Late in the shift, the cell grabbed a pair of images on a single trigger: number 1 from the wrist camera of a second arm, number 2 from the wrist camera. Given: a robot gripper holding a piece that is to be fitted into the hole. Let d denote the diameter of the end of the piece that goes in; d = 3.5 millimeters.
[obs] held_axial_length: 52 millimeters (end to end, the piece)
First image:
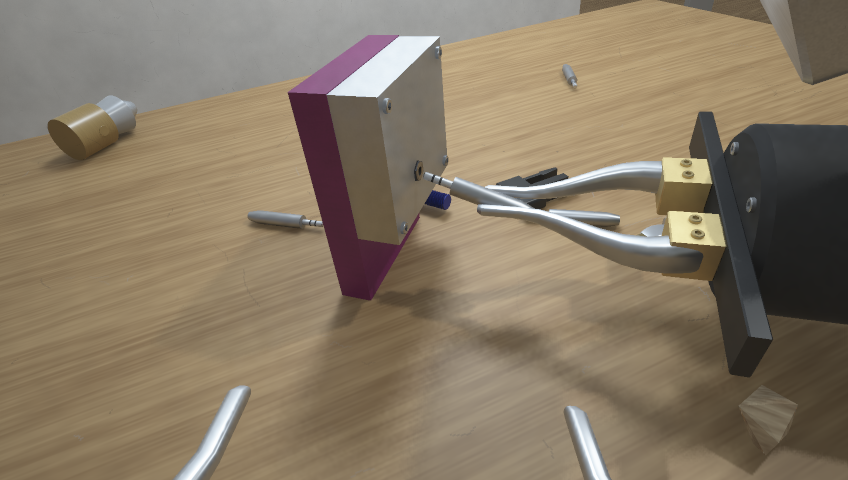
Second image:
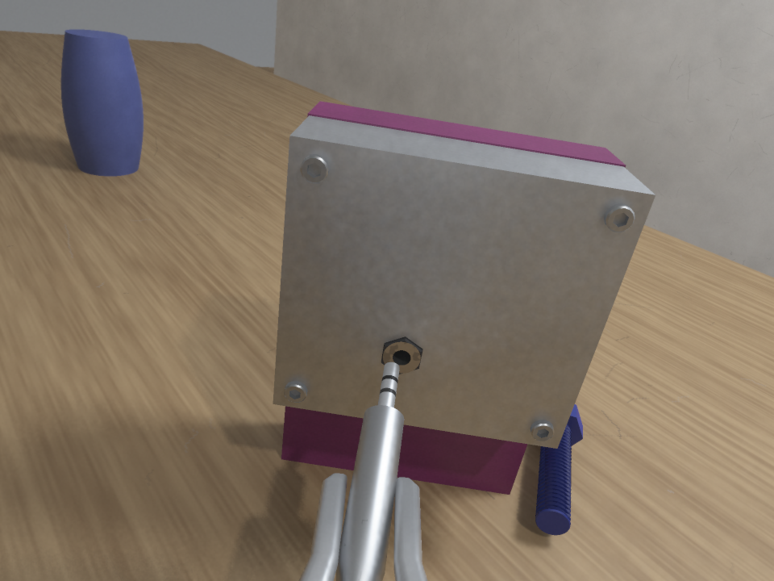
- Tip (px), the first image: (423, 175)
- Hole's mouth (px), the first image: (419, 170)
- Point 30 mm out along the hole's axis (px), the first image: (484, 177)
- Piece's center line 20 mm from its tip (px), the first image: (465, 190)
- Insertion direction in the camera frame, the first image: [-0.94, -0.14, 0.32]
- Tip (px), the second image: (392, 365)
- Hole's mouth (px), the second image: (401, 357)
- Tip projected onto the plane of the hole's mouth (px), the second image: (392, 358)
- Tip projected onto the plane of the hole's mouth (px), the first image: (418, 174)
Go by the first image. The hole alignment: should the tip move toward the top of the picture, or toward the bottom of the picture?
Up
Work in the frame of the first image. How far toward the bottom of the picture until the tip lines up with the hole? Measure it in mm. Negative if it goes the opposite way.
-1.6
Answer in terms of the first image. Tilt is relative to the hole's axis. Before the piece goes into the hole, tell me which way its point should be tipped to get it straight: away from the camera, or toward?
Away
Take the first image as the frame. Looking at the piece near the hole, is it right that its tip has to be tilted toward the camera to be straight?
No
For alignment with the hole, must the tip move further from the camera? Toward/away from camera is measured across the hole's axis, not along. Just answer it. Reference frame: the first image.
Yes
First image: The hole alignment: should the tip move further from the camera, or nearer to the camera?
Further
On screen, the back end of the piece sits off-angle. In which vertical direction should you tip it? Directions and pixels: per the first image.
Up
